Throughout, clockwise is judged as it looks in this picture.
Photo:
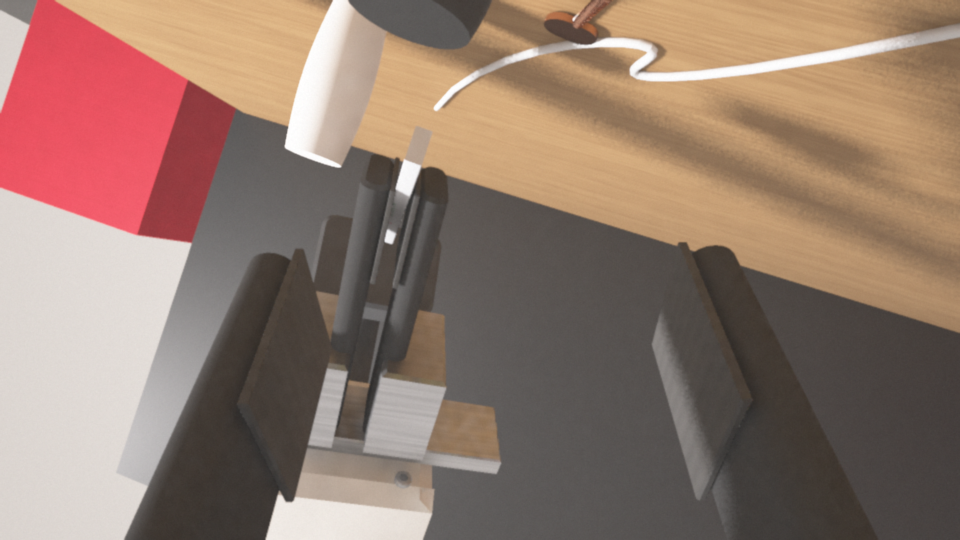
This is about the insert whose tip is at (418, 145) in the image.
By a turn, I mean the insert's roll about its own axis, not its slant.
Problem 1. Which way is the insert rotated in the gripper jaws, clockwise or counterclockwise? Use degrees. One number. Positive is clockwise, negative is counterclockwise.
7
